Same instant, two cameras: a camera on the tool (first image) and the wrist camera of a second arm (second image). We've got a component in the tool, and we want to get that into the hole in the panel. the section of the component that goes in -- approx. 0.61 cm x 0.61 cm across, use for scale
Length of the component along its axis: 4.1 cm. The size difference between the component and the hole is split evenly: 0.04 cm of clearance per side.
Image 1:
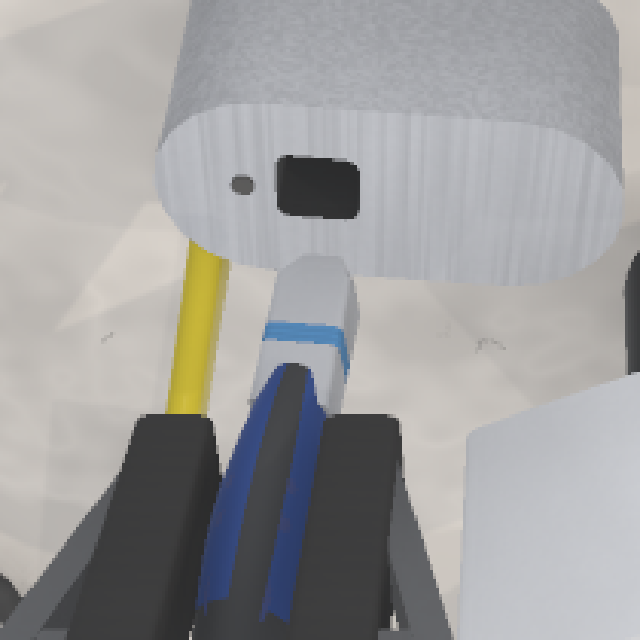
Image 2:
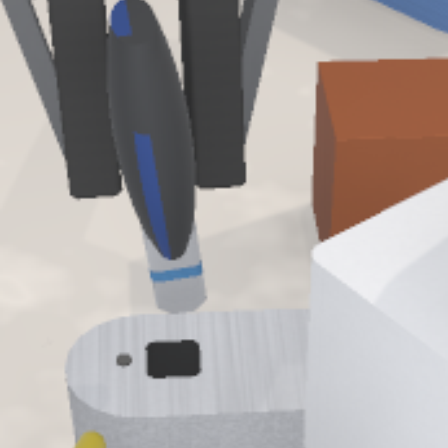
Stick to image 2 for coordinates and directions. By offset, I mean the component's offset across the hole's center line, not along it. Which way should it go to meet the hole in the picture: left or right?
Left
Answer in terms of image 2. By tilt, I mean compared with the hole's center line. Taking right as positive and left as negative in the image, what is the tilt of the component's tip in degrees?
5°
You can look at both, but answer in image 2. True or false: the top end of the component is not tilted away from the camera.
True
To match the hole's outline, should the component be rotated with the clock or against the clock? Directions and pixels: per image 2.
with
